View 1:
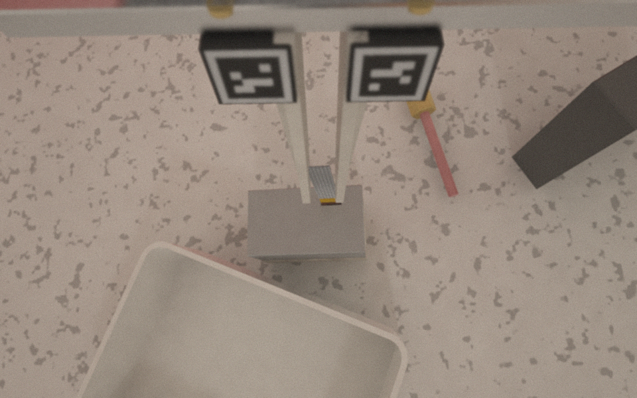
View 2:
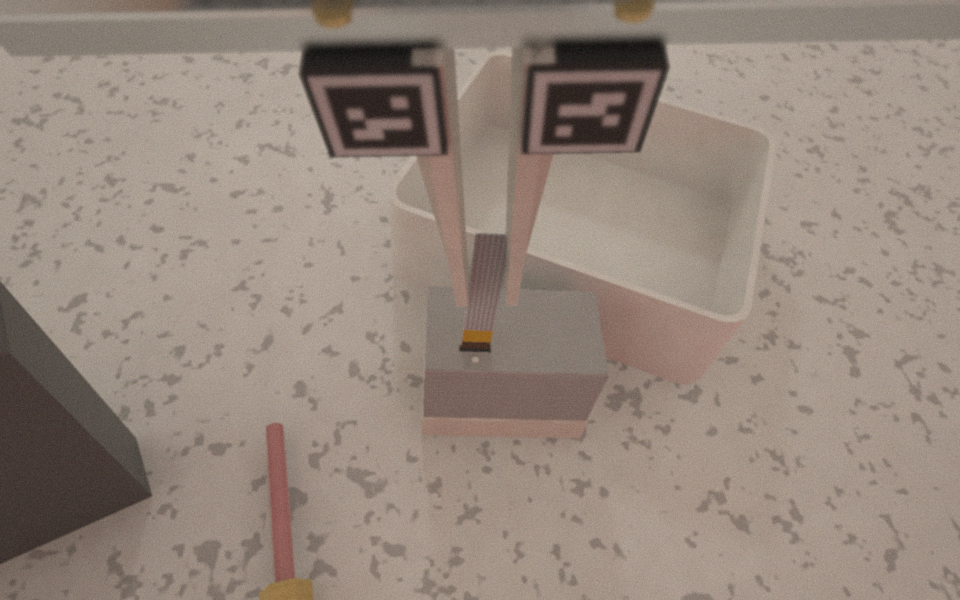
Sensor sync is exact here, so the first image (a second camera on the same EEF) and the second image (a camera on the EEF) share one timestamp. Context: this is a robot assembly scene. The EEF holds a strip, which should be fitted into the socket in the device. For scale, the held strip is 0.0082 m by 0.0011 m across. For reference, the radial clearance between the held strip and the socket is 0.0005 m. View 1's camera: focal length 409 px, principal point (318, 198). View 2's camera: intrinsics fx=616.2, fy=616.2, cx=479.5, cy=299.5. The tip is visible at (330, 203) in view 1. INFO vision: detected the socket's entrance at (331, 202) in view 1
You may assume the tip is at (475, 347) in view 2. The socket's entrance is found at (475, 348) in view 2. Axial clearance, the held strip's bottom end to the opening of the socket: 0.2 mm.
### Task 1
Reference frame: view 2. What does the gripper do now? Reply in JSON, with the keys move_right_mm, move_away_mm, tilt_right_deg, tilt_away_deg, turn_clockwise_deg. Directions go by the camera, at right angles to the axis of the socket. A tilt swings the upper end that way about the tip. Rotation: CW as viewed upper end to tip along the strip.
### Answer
{"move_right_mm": -0.1, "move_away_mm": -0.3, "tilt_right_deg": 0, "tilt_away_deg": 2, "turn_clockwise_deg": 0}
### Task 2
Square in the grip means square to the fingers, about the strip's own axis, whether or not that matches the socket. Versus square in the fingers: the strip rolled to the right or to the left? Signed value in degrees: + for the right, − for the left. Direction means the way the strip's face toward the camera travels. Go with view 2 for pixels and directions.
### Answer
0
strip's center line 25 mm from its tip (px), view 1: (325, 187)
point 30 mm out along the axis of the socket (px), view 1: (324, 186)
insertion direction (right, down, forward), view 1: [0.12, 0.22, 0.97]
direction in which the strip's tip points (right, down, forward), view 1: [0.12, 0.25, 0.96]
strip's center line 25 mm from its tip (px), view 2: (483, 298)
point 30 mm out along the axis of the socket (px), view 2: (484, 285)
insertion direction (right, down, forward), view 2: [-0.09, 0.59, 0.80]
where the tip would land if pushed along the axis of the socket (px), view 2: (475, 347)
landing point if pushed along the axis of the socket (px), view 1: (330, 203)
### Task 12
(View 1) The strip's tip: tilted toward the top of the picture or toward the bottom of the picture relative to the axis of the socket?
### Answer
down
